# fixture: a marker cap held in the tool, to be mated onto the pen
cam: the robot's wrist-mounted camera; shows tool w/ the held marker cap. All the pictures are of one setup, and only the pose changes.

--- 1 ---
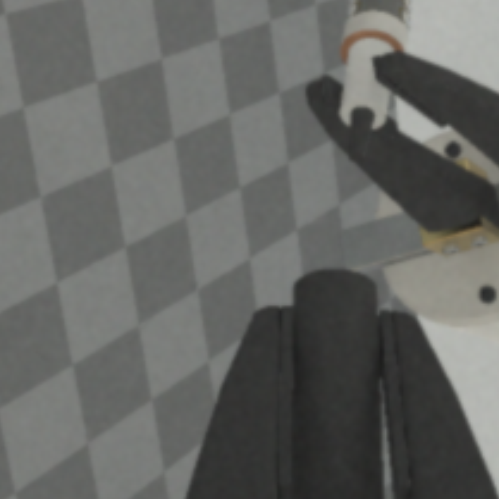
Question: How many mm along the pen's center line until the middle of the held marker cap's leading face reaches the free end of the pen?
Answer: 30.6 mm

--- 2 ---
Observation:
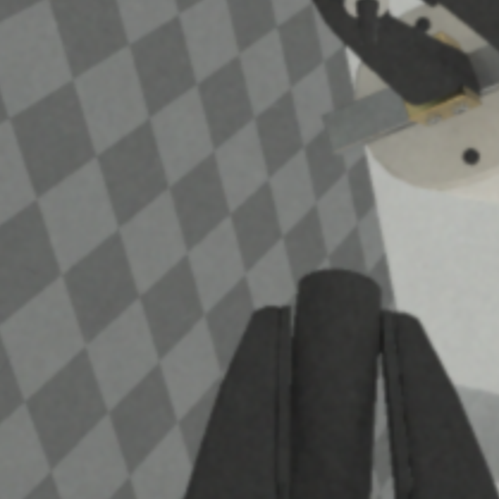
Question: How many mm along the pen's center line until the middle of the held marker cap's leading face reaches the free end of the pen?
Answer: 50.9 mm

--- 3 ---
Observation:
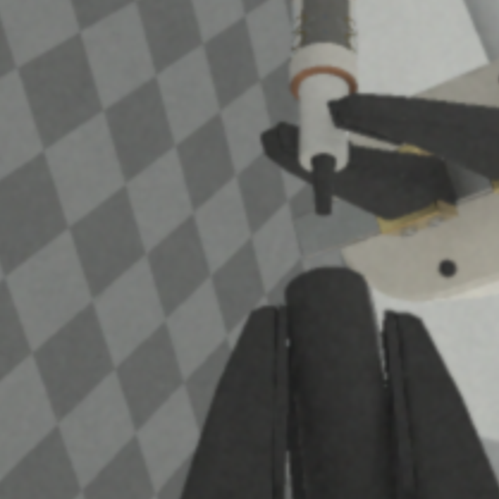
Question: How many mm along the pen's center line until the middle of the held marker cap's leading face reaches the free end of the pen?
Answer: 18.7 mm

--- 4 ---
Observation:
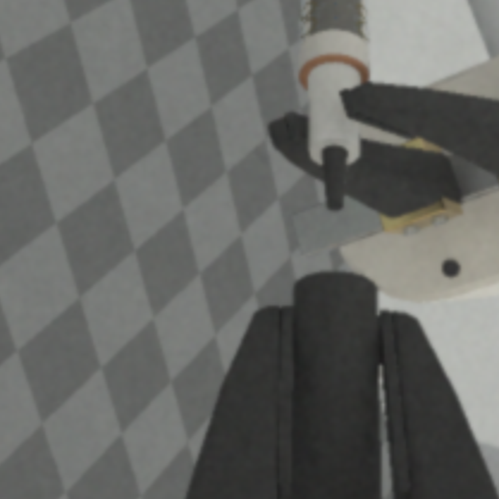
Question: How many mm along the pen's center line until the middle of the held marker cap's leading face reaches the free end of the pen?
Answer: 15.0 mm

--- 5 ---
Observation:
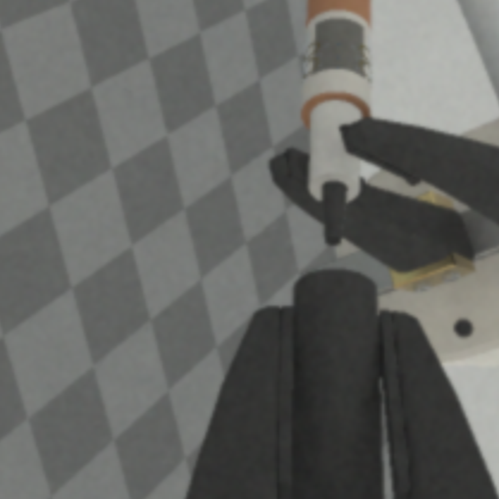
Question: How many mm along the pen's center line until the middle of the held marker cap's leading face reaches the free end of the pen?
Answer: 10.2 mm

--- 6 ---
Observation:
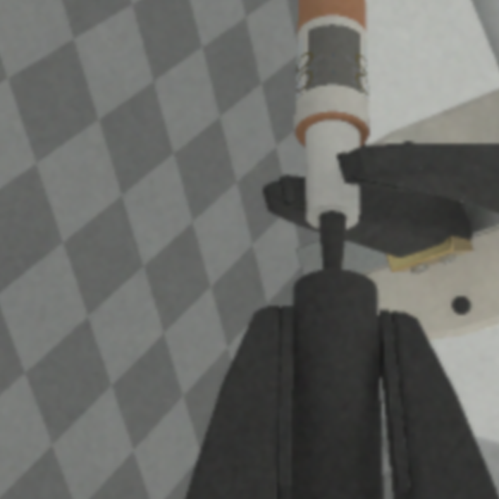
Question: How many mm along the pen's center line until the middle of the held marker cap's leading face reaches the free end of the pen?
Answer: 1.9 mm

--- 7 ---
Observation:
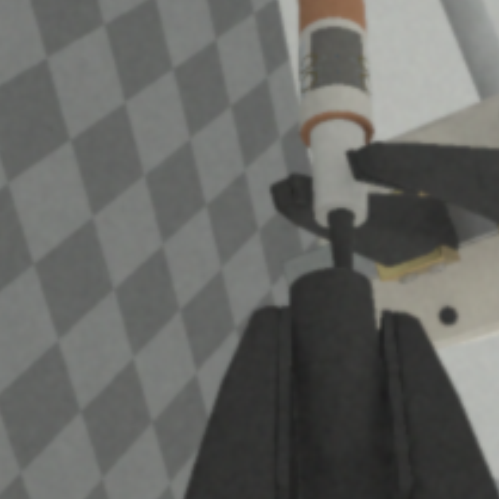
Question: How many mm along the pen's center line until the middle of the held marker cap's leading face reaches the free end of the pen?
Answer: 2.4 mm

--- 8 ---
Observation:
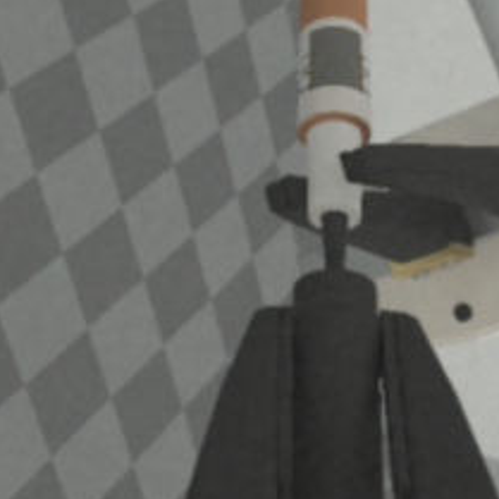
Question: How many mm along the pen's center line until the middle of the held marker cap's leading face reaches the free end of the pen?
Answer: 1.9 mm
